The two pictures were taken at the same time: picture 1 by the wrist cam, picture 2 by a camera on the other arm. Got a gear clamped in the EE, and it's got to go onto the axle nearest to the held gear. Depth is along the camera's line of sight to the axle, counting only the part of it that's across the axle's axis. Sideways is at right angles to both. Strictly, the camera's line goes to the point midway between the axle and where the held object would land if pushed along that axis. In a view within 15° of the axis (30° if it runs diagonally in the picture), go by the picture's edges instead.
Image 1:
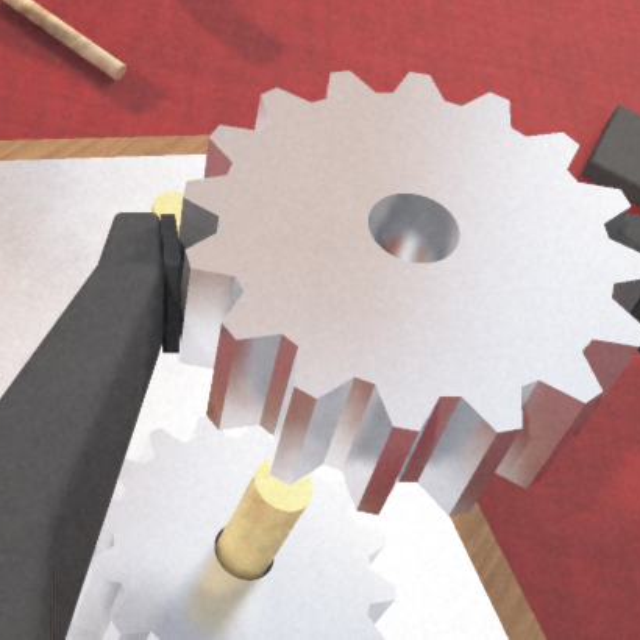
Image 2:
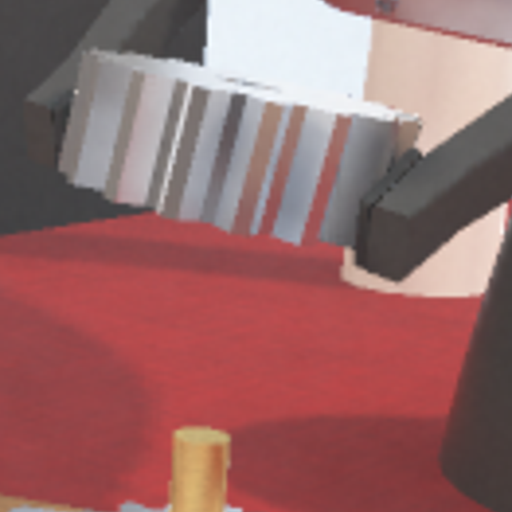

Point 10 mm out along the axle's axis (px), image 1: (303, 450)

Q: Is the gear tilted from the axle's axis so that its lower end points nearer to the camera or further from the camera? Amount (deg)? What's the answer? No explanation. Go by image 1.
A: Further, 9 degrees

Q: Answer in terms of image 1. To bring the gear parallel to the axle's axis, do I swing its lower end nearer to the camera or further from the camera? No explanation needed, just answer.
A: Nearer
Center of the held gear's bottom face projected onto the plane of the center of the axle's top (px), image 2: (201, 435)
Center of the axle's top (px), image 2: (201, 435)
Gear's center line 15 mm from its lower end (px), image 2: (241, 114)

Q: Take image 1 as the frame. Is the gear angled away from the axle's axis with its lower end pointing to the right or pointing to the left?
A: Right
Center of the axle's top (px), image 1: (284, 483)
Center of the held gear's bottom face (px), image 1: (378, 323)
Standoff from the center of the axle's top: 42.0 mm
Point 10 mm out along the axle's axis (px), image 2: (205, 382)
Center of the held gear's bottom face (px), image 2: (218, 202)
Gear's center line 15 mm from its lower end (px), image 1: (404, 253)
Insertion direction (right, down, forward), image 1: [-0.20, 0.68, 0.71]

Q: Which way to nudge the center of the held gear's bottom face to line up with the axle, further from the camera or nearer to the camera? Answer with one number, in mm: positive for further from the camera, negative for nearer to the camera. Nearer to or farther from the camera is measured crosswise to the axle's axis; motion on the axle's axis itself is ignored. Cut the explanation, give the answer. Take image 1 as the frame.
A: 0.0
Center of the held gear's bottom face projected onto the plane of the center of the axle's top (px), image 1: (284, 483)

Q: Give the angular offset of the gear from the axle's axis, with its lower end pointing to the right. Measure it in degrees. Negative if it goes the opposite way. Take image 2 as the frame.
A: -11

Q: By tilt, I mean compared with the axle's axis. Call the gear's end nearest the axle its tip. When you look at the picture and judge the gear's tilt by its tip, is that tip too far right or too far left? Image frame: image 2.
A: The tip is too far left.
